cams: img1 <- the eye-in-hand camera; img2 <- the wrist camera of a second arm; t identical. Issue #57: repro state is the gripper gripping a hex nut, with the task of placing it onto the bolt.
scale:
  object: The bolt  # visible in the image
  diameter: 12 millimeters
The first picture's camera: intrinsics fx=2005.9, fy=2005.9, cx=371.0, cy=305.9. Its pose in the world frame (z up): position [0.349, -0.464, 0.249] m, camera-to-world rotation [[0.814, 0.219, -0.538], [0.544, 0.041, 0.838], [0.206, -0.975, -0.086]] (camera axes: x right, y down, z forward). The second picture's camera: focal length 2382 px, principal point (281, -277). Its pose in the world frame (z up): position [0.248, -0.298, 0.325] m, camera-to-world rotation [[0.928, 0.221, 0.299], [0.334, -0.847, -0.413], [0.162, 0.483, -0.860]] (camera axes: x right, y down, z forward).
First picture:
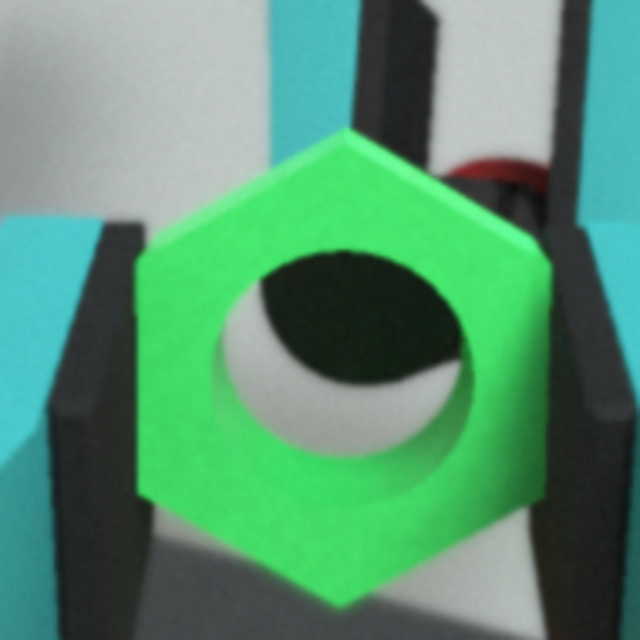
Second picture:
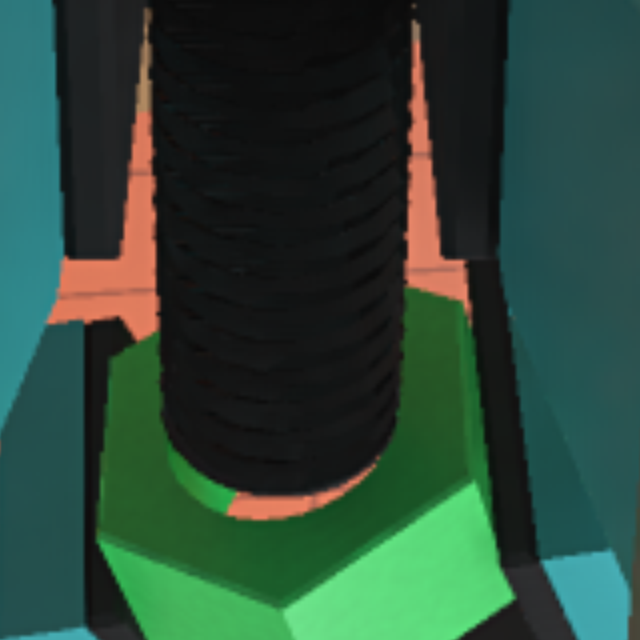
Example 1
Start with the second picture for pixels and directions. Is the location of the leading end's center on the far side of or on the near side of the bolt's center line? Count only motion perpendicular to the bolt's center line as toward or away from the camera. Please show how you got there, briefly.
The second picture: leading end at (282, 413), bolt at (281, 411)
The first picture: leading end at (343, 341), bolt at (360, 281)
Let g be the gap along the axis, d the offset away from the second picture's camera, and s the offset to the right in the second picture
s ≈ 0.1 mm
In the second picture it looks 0.1 mm out along the axis: 0.69 g - 0.72 d = 0.1
In the first picture it looks 2.9 mm across the axis (down is positive): 0.98 d + 0.21 s = 2.9
Solving: g = 3.2 mm, d = 2.9 mm
Answer: Far side
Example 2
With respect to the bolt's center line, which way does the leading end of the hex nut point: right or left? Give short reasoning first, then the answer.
Leading end at (282, 413)
10 mm back along its center line: (329, 529)
If it were straight, that would be at (282, 549)
The difference has a component of 47.3 px right
At about 18.81 px/mm, that's 47.3 / 18.81 = 2.5 mm
Its rear end leans asin(2.5 / 10) = 14° that way, so its leading end points left
Answer: Left
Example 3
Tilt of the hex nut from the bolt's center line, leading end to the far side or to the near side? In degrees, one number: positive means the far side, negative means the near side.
-6
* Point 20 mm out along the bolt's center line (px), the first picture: (249, 299)
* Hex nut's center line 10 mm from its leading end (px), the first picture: (342, 379)
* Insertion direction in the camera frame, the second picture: [0.00, -0.86, -0.50]
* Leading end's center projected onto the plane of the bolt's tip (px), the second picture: (282, 366)
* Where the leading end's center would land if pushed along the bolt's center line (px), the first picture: (358, 336)
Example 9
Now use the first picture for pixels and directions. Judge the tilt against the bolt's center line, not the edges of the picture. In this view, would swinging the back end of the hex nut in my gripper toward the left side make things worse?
No
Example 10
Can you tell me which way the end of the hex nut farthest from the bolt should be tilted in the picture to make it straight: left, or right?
Left
